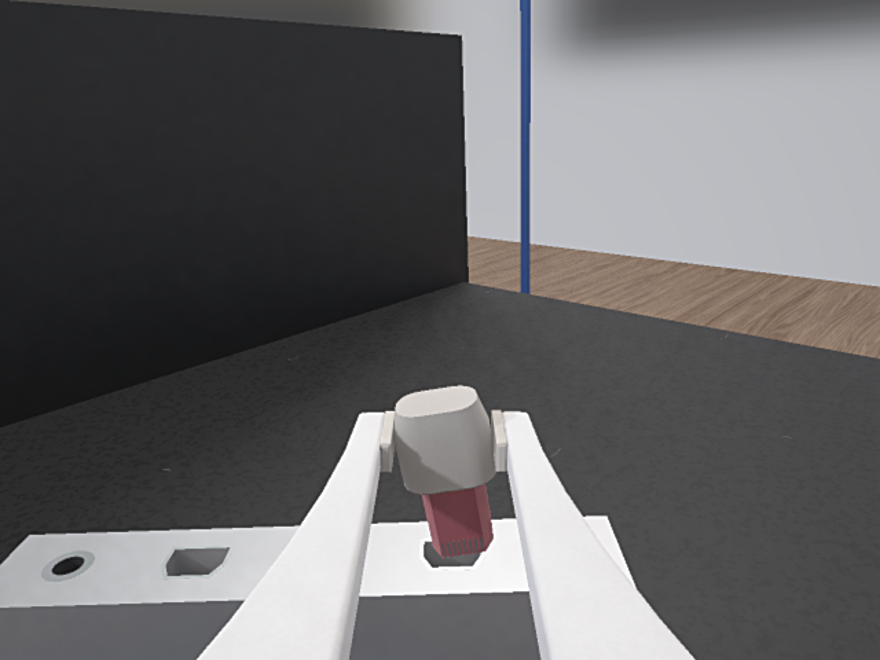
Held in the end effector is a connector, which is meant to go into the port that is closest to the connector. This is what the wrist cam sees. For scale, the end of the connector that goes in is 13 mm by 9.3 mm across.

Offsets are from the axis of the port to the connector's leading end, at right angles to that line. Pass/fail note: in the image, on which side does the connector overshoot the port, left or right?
Right
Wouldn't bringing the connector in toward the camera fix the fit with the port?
No
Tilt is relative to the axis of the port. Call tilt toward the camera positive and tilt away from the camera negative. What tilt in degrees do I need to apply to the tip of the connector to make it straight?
+2.9°
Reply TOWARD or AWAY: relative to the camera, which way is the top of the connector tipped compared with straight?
TOWARD
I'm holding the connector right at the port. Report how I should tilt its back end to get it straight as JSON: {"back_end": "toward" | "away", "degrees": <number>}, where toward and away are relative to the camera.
{"back_end": "away", "degrees": 2.9}
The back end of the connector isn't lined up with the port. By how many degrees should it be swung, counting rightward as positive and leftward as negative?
+7.5°
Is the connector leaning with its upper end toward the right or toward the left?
Its upper end is leaning toward the left.
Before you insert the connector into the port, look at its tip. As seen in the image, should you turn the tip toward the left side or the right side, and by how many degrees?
The left side, 7.5 degrees
